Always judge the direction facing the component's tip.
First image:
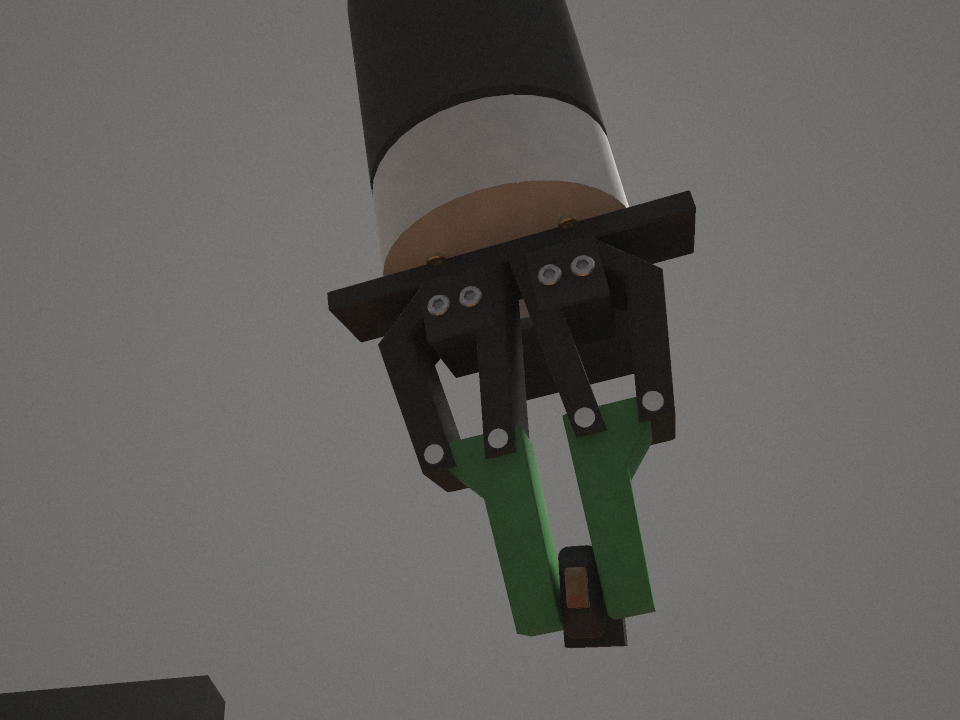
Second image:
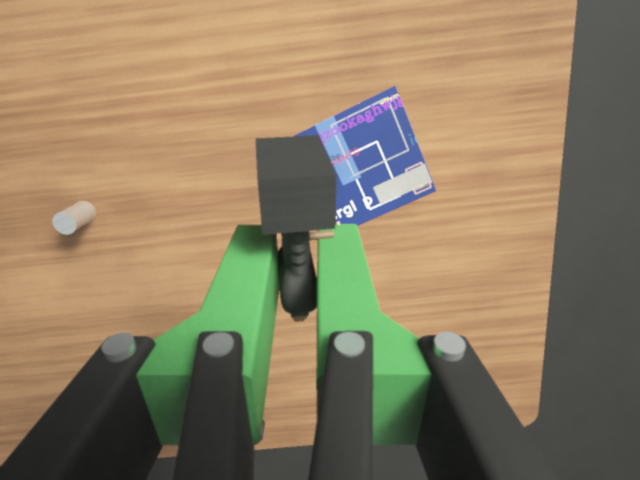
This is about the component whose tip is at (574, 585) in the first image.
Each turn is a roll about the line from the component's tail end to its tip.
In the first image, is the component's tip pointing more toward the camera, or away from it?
Toward
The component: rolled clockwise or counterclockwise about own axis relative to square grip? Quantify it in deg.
8 degrees clockwise
